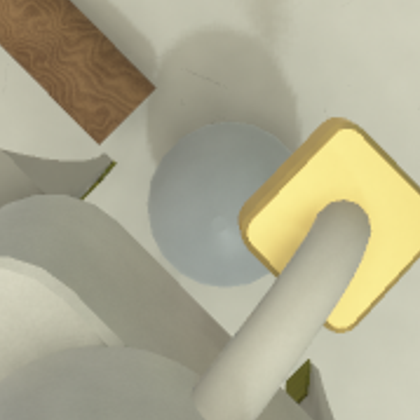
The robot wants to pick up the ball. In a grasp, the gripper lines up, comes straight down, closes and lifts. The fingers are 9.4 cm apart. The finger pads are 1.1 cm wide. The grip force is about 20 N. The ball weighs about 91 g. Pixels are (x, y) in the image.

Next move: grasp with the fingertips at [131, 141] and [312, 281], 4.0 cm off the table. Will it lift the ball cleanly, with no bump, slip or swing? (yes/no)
yes
